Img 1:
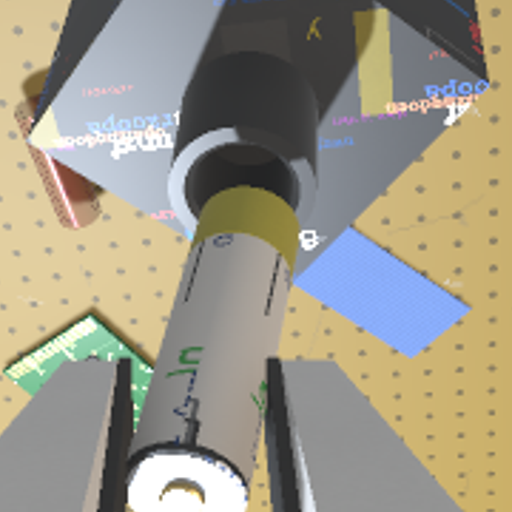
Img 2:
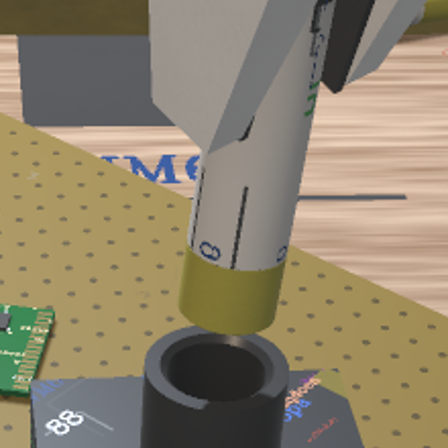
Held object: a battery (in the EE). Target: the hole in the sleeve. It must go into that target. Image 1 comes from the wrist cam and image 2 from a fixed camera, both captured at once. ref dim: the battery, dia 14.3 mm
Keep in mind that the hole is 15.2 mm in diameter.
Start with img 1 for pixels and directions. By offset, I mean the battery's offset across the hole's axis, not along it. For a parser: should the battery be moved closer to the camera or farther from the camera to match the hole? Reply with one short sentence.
It should be moved farther from the camera.
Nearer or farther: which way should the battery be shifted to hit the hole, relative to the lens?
Farther
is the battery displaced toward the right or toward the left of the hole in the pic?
toward the right
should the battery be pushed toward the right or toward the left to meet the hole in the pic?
toward the left
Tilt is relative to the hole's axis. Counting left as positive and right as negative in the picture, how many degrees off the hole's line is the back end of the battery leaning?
6°
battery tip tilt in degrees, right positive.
6
